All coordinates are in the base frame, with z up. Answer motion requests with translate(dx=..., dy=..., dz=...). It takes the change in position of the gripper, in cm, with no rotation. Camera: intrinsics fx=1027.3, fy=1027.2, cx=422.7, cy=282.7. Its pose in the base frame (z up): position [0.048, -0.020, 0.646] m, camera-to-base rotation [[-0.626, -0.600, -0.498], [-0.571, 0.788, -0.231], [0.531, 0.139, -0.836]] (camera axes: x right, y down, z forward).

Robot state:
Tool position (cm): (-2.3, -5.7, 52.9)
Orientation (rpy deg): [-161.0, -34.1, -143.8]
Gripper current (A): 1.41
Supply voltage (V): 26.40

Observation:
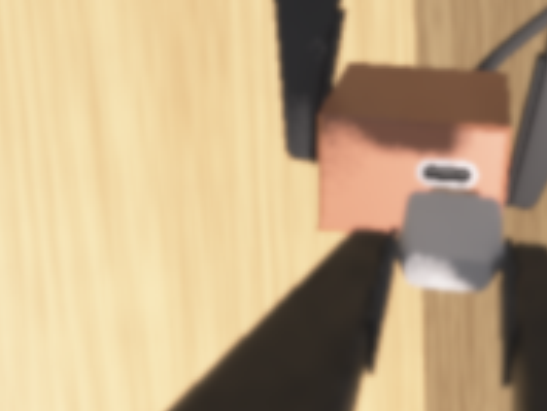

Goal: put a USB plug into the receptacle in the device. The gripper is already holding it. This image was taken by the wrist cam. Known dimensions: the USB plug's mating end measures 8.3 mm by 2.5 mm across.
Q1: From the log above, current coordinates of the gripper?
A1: (-2.3, -5.7, 52.9)
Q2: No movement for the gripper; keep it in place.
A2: translate(dx=0.0, dy=0.0, dz=0.0)
